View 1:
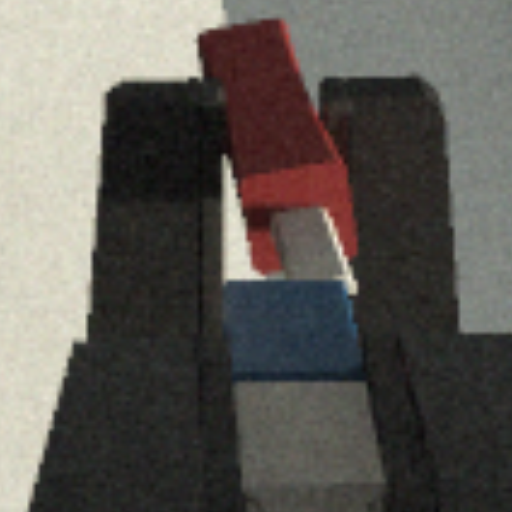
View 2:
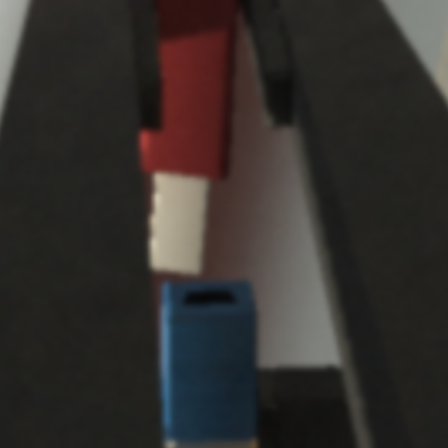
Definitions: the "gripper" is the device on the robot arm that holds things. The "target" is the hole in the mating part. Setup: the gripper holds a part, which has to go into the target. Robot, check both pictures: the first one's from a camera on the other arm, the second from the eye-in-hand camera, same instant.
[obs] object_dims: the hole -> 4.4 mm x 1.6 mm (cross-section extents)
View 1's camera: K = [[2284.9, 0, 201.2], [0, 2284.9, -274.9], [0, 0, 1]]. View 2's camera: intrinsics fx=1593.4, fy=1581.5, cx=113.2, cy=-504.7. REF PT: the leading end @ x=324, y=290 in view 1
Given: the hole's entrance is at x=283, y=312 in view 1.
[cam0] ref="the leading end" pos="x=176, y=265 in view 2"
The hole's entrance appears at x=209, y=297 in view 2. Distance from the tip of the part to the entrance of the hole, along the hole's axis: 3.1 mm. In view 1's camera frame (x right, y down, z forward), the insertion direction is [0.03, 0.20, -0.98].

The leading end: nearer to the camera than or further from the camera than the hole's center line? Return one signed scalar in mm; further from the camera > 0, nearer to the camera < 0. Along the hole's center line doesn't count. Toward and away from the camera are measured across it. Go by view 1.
0.5

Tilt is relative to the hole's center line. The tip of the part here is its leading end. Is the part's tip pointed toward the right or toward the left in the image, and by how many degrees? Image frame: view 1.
Toward the right, 4°

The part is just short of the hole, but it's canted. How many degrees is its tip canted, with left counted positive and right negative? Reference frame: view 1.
-4°

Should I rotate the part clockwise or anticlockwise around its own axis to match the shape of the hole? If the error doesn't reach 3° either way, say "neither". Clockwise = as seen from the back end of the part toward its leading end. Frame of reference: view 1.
Anticlockwise

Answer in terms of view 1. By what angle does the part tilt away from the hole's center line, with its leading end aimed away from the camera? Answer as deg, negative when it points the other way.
1
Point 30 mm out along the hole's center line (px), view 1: x=256, y=122
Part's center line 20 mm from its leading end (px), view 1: x=279, y=160
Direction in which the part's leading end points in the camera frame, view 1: [0.10, 0.20, -0.97]
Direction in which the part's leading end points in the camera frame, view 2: [-0.06, 0.97, 0.23]
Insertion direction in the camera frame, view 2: [0.01, 0.97, 0.23]
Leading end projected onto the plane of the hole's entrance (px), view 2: x=176, y=299
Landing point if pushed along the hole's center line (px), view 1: x=328, y=313

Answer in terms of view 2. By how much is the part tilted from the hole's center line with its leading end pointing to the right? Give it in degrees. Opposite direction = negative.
-4

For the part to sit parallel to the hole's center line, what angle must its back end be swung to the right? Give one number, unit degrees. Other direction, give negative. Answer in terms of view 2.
-4
